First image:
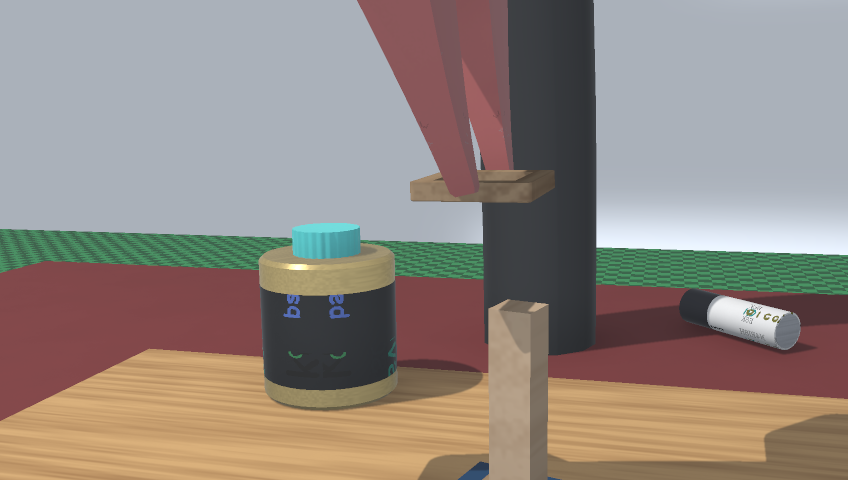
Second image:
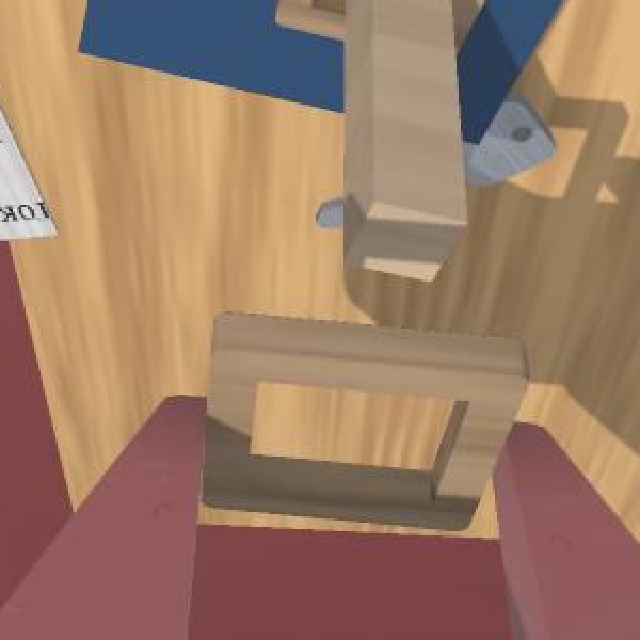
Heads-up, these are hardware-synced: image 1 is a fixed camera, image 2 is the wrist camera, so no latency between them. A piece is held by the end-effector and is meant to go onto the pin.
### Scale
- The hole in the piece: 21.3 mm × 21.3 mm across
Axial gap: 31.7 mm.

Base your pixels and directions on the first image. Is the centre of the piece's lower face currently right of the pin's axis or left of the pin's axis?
Left
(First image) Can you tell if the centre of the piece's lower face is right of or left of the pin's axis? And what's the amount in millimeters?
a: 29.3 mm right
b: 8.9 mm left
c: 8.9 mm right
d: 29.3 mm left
b
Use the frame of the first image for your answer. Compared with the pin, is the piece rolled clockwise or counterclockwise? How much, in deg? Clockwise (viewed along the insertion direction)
Counterclockwise, 11.3 degrees
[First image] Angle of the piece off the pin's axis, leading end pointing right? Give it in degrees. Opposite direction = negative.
0.9
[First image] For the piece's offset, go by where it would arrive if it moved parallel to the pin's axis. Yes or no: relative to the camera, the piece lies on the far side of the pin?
No
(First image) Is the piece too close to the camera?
Yes.
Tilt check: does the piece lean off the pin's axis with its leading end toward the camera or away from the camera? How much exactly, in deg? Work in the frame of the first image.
Away, 0.8 degrees
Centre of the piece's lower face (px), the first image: [485, 194]
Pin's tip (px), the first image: [518, 306]
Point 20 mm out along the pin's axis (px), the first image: [518, 234]
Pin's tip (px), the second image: [403, 243]
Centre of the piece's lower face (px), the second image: [351, 411]
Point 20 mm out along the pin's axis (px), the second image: [407, 368]
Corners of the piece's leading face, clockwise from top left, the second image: [214, 308], [529, 337], [465, 496], [204, 471]
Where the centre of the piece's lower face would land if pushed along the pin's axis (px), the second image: [351, 200]
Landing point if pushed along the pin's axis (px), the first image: [485, 311]
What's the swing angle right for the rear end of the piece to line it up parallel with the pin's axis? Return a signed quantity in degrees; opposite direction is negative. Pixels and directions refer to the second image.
0.9
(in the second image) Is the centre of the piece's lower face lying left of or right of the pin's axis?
Left
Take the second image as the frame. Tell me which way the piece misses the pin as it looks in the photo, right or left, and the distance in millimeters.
Left, 6.5 millimeters
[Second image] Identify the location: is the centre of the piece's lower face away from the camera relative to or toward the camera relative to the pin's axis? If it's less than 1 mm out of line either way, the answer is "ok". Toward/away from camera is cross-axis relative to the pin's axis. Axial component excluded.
Toward
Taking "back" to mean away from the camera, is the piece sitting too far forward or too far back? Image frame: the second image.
too far forward
